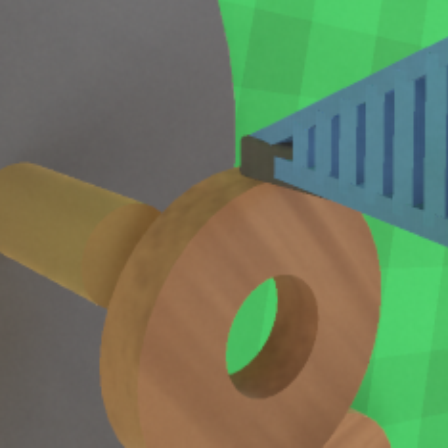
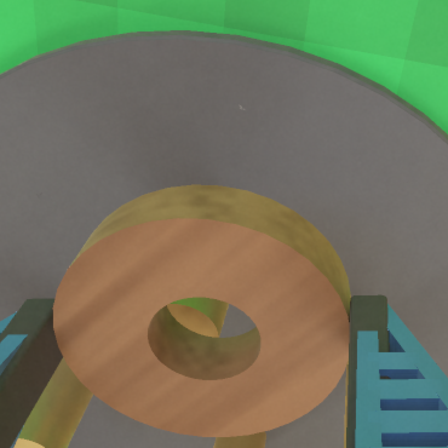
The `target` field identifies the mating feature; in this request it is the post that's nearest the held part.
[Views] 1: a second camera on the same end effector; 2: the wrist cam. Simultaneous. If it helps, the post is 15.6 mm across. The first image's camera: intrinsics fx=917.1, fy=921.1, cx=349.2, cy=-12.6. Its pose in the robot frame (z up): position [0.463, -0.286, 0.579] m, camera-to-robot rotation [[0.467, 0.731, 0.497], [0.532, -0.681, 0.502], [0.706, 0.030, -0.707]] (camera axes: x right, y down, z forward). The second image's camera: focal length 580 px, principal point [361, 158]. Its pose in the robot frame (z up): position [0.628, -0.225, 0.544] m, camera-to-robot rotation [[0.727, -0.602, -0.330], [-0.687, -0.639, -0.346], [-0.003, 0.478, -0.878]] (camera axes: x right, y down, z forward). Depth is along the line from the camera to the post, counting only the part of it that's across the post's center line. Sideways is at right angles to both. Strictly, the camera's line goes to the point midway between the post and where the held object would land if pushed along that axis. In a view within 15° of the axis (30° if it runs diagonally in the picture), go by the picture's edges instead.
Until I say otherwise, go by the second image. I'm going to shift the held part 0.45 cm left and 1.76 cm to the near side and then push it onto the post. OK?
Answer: Not yet. That move goes the wrong way. Move the held part 0.45 cm left and 1.76 cm to the far side. Then guide it straight on.
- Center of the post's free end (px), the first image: [129, 256]
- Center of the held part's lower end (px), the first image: [233, 316]
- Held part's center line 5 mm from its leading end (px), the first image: [254, 326]
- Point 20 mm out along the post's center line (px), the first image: [210, 292]
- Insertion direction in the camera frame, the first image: [-0.71, -0.03, 0.71]
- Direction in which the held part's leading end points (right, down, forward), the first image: [-0.72, -0.05, 0.70]
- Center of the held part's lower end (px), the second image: [216, 299]
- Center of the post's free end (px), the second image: [178, 334]
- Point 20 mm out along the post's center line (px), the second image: [144, 423]
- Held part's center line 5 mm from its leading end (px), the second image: [210, 320]
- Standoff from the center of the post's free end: 0.64 cm
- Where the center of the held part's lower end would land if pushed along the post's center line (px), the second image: [224, 275]
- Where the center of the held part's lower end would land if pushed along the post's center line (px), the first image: [208, 305]
